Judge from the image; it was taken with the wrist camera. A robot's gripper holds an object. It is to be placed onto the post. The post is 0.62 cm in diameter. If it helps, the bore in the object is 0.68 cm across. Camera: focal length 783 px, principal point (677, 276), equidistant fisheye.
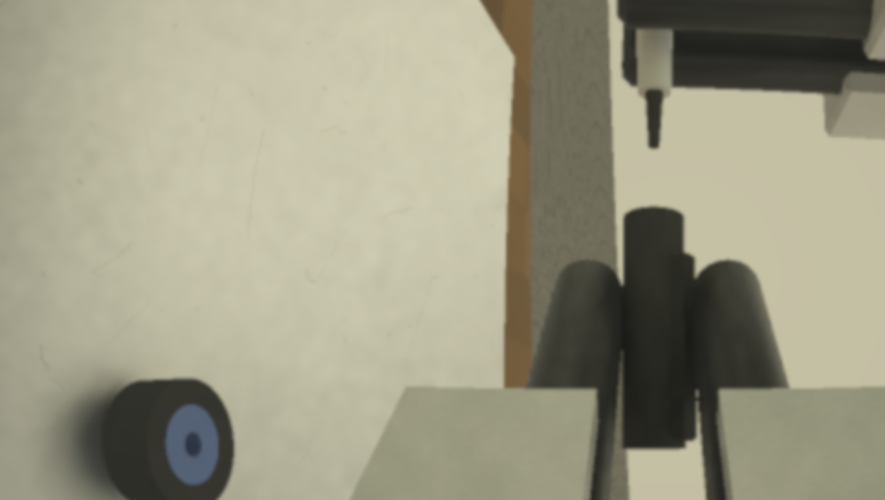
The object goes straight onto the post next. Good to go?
Yes. It's lined up and straight, so push it straight on.
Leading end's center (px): (653, 215)
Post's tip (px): (653, 146)
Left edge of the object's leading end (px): (623, 215)
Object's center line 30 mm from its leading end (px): (653, 408)
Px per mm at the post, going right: 6.2
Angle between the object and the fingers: 53°
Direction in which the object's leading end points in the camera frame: [-0.01, -0.97, 0.23]
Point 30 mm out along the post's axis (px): (653, 331)
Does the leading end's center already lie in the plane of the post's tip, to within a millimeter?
No
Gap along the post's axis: 0.0116 m
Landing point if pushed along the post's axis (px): (653, 146)
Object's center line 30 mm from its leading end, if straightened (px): (653, 408)
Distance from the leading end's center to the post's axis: 0.0000 m
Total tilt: 0°
